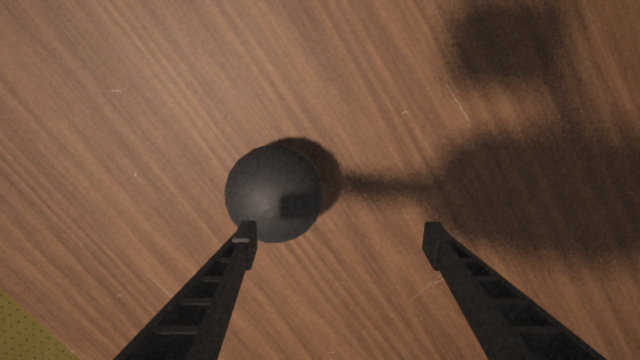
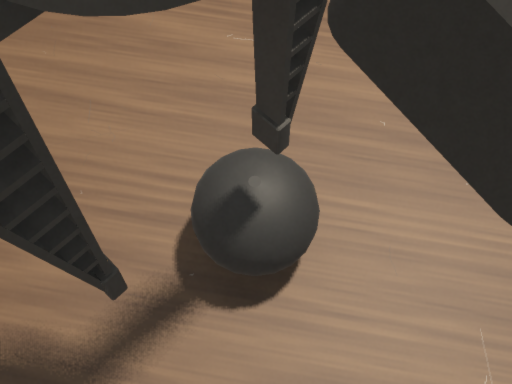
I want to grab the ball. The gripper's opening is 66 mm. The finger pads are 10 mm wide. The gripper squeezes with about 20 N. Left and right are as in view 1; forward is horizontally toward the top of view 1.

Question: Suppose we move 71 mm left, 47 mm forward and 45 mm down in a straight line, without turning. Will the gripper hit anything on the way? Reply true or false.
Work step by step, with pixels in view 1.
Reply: Path of the gripper's tip: [340, 235] to [186, 101]
Height above the table: 84 mm to 39 mm
Nothing is in the way.
Answer: false
